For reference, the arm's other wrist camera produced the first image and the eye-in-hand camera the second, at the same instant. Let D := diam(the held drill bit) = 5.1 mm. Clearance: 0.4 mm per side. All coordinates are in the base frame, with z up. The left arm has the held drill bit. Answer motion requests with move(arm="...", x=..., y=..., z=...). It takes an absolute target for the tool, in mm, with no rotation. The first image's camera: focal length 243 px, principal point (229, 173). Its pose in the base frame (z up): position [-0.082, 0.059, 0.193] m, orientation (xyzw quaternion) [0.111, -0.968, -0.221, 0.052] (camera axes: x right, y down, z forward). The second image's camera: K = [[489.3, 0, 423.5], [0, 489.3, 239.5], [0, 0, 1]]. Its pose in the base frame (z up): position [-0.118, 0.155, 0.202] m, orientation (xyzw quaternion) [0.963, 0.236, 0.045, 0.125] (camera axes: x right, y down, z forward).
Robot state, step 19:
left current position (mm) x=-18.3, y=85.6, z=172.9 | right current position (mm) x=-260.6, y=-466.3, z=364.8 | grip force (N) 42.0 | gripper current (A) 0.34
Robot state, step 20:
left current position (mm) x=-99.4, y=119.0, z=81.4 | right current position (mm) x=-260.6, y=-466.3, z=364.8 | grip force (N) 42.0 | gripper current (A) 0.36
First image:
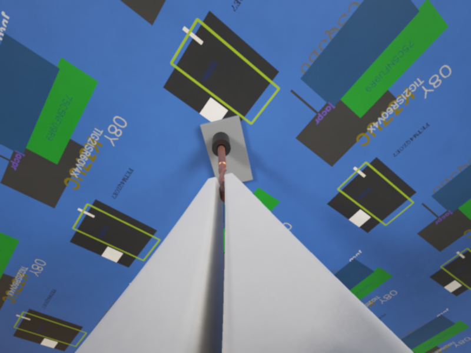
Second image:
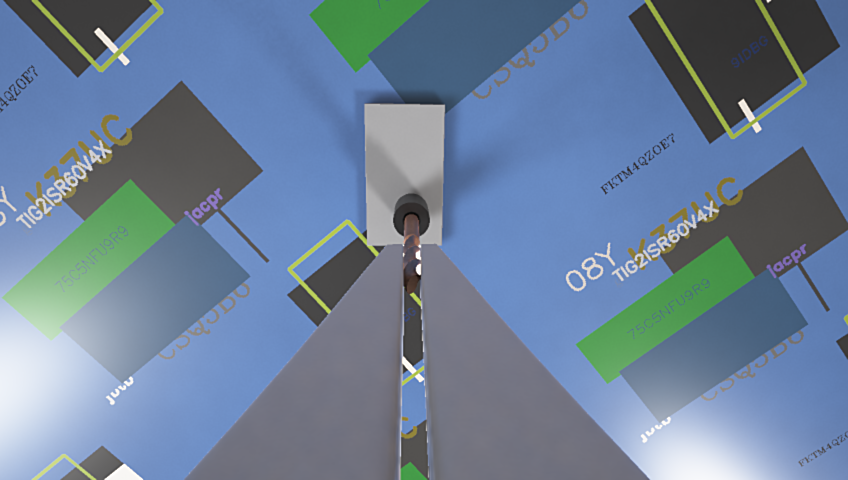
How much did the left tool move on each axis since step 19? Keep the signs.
x=-81.1, y=33.4, z=-91.5
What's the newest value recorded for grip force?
42.0 N
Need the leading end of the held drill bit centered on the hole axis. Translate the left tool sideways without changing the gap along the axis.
move(arm="left", x=-99.4, y=119.0, z=81.4)
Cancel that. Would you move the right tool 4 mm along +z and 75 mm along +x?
move(arm="right", x=-185.6, y=-466.3, z=368.8)
